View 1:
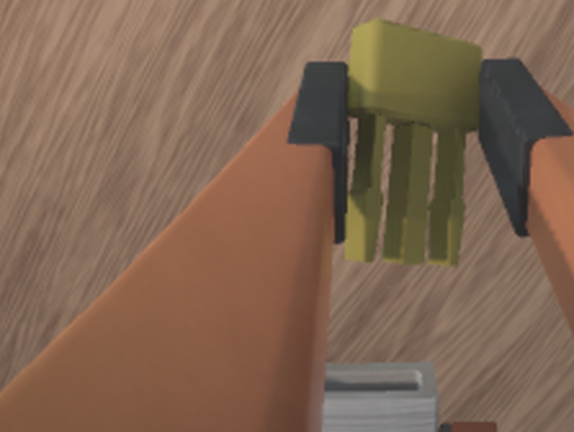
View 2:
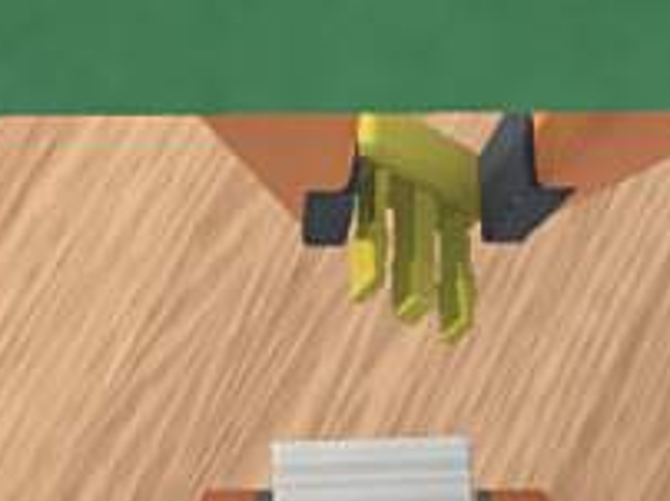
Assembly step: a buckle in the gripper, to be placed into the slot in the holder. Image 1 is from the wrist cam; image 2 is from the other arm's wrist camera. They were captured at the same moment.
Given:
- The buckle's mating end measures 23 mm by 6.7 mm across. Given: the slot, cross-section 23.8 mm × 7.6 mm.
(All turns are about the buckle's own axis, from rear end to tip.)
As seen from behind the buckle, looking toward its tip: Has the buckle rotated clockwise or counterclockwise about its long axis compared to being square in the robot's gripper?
counterclockwise
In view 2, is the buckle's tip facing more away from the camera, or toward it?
toward
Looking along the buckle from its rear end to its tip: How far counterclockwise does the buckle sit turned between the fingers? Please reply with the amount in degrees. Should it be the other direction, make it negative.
32
